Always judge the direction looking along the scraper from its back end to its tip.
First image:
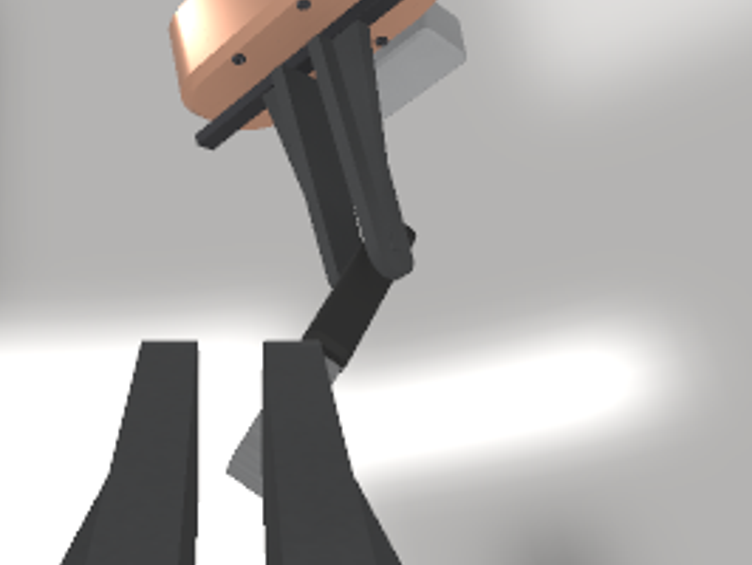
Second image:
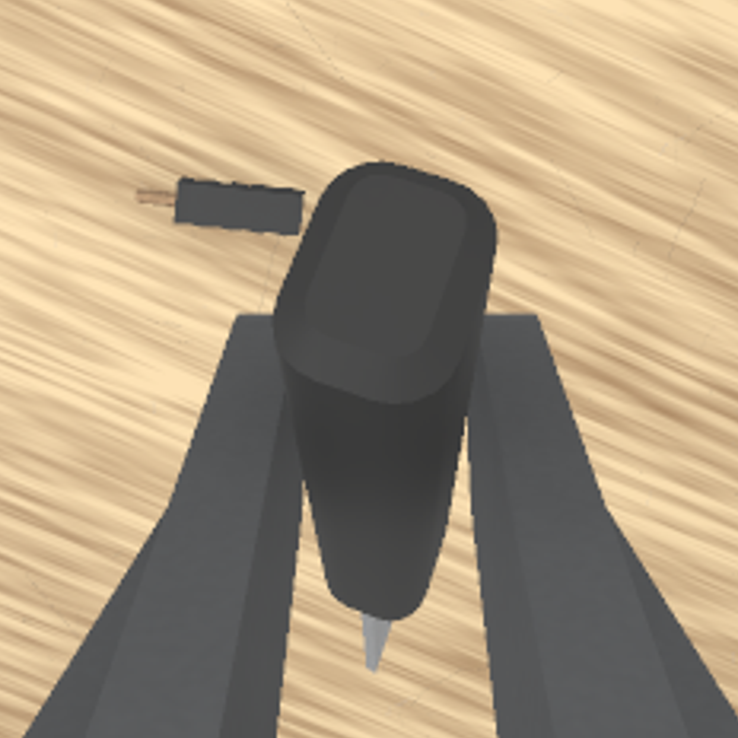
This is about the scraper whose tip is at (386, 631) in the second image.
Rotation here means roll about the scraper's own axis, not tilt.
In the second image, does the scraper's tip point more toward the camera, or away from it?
Away
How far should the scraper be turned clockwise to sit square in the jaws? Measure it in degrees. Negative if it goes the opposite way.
-19.5
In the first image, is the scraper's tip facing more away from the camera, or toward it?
Toward
